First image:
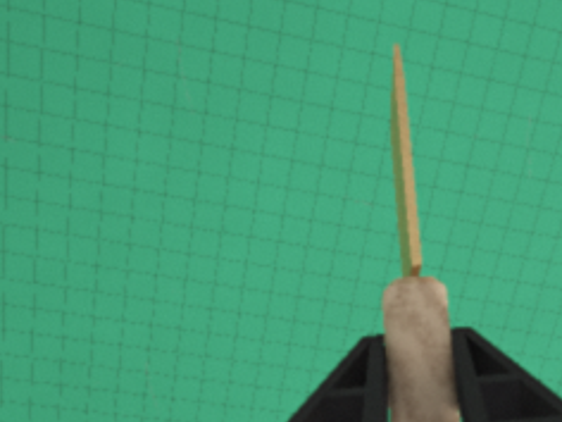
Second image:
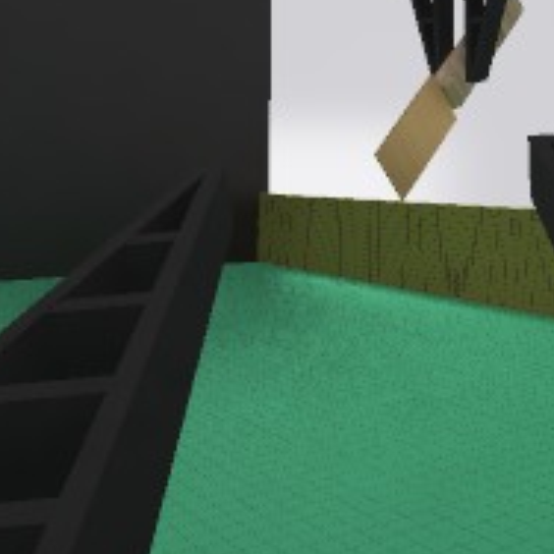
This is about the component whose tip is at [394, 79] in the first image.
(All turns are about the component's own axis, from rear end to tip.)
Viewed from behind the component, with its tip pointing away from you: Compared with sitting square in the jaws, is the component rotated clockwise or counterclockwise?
Clockwise
